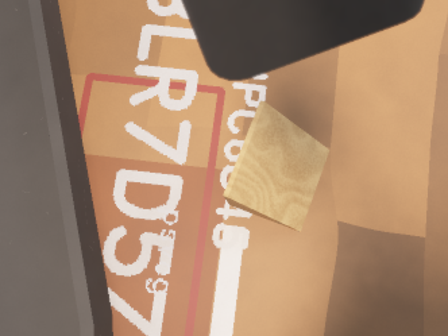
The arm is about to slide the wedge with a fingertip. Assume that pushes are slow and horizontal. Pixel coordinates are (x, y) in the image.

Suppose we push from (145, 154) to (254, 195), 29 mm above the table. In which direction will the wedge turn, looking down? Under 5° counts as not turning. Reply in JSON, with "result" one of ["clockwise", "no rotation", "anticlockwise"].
{"result": "anticlockwise"}
